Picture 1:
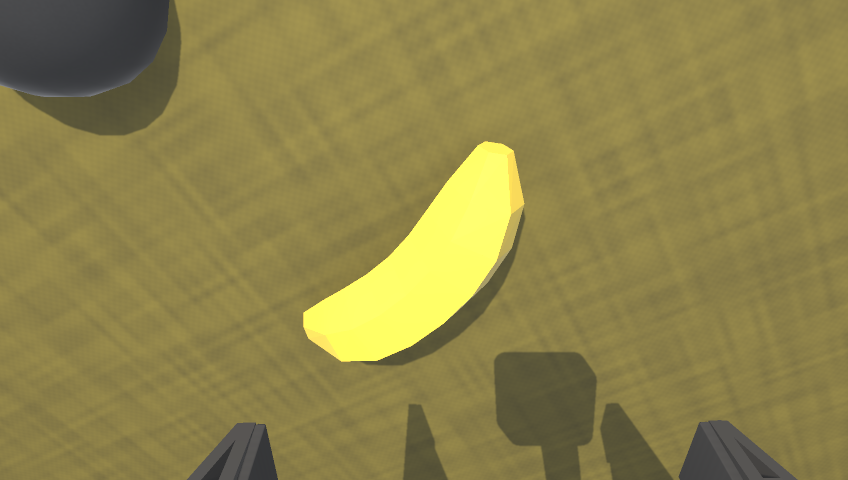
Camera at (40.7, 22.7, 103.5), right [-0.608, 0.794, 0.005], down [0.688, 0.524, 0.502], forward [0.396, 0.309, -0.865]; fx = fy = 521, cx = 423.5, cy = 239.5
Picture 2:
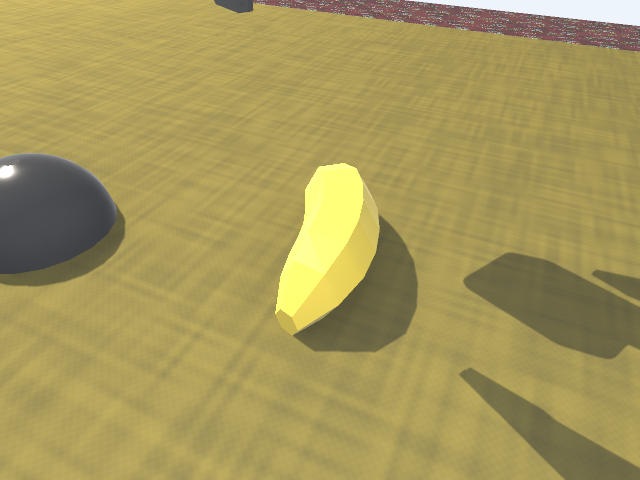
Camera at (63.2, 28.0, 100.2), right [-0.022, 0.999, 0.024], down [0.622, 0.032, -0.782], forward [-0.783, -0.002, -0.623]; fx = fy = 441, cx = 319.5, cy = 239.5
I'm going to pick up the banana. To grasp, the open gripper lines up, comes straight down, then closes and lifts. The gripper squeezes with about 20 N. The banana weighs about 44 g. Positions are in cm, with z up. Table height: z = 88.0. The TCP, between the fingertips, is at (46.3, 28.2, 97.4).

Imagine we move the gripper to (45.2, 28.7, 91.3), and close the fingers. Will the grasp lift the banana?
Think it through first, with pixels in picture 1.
Open fingertips: (363, 243) and (632, 242)
Their height above the table: 3.3 cm
Way in: clear.
Between the pads: nothing. They close 0.7 cm short of it.
Answer: No.

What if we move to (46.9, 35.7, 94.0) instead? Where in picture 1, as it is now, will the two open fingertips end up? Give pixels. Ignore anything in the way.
(526, 464) and (784, 462)

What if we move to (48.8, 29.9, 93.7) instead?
(317, 404) and (590, 403)
